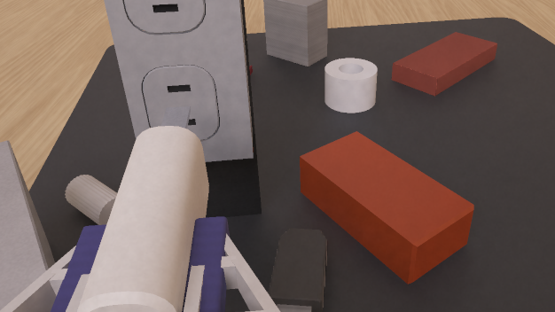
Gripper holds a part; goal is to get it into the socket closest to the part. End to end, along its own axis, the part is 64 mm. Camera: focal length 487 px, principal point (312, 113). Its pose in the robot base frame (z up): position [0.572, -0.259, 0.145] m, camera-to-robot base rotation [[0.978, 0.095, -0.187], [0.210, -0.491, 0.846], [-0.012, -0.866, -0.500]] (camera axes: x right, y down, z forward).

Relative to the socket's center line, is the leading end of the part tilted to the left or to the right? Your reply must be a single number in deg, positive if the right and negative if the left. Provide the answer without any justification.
1

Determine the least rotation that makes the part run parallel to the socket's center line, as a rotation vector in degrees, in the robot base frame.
[-4, -1, 2]

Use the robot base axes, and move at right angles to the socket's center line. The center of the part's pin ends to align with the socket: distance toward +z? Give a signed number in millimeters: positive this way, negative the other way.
-5.7

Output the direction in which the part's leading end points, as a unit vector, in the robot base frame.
[-0.30, 0.95, 0.07]

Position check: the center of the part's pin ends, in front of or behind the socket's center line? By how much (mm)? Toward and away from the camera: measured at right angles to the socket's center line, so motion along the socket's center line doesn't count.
in front, 6.4 mm

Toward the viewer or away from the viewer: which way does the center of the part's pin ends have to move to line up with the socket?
away

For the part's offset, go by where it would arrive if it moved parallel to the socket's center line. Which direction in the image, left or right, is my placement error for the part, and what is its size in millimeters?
Right, 1.4 mm

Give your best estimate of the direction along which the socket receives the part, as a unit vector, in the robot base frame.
[-0.34, 0.94, 0.00]

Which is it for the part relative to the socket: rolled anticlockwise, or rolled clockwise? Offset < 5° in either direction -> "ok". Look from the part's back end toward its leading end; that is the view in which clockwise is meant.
ok

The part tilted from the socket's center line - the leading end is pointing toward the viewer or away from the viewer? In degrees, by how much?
toward, 5°

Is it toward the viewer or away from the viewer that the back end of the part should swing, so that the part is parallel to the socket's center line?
toward

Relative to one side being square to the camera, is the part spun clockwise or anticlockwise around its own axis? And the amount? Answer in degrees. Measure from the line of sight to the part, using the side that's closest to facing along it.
anticlockwise, 18°

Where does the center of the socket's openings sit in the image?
(181, 105)

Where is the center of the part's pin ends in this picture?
(182, 127)

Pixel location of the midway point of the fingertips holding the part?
(158, 231)

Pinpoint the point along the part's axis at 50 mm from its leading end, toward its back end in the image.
(149, 276)

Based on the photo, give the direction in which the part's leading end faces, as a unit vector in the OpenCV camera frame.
[-0.09, -0.56, 0.82]

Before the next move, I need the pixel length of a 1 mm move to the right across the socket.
3.2

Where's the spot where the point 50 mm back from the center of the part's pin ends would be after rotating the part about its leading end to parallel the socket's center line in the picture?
(156, 263)

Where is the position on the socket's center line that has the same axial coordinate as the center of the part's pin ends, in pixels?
(173, 145)

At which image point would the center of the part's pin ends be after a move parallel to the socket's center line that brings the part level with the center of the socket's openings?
(189, 89)
